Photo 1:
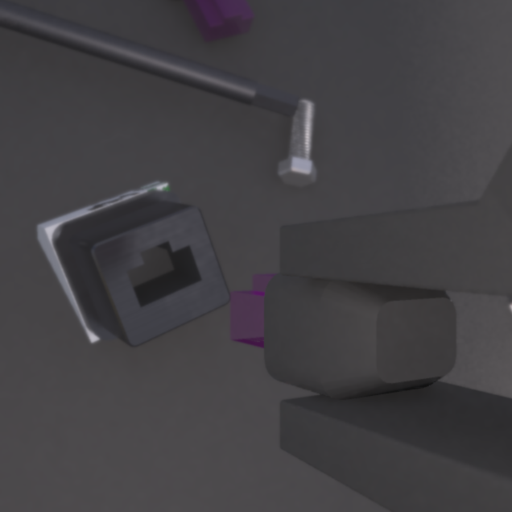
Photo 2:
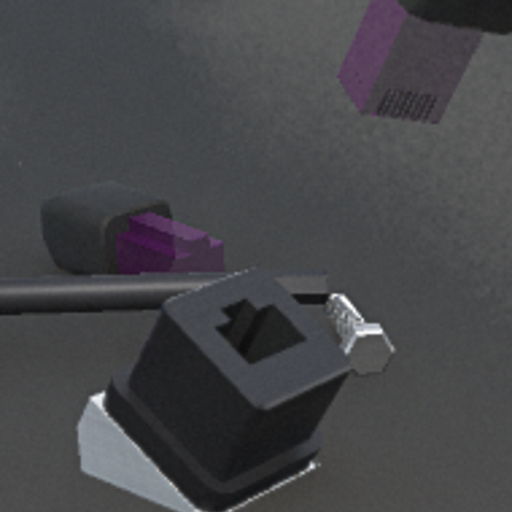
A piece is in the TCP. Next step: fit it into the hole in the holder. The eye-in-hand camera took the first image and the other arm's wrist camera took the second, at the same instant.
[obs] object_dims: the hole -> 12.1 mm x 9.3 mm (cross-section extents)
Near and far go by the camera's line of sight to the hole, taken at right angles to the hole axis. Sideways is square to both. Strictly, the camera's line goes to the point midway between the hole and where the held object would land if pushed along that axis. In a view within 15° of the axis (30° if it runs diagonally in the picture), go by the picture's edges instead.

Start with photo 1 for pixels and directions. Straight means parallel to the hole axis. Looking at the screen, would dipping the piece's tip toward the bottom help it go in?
No
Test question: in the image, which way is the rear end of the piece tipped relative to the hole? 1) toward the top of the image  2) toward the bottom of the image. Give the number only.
1
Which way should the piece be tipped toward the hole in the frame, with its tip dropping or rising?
rising
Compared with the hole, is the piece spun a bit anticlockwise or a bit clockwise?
clockwise
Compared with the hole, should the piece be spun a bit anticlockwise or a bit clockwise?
anticlockwise
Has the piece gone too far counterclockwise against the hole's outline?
No
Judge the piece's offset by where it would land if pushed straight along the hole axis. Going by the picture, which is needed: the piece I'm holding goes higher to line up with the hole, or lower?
lower
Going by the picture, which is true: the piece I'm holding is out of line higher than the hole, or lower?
higher
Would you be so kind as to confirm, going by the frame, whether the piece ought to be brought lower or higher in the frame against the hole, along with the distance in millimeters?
Lower, 1 mm
